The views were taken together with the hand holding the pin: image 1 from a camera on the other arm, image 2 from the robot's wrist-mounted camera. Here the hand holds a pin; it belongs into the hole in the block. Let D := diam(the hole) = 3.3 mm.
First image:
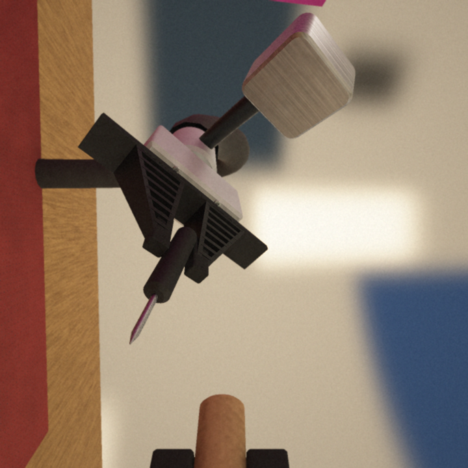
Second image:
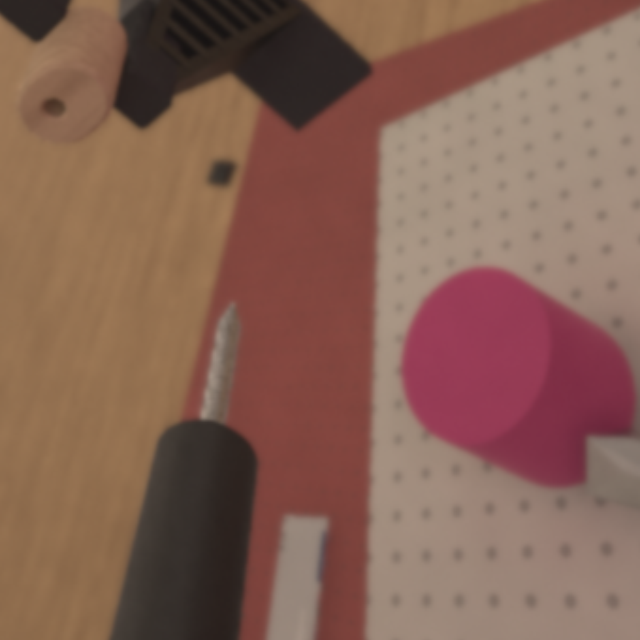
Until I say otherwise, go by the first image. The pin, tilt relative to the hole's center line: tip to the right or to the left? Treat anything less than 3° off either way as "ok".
left
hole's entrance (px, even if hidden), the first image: (224, 410)
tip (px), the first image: (129, 344)
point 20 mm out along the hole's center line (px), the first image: (225, 352)
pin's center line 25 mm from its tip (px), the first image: (156, 293)
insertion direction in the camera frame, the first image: [0.00, 0.51, -0.86]
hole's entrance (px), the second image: (54, 109)
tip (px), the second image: (233, 303)
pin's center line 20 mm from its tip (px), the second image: (213, 418)
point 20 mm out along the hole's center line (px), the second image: (24, 195)
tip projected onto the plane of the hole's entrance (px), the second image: (234, 213)
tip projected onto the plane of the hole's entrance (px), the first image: (110, 399)
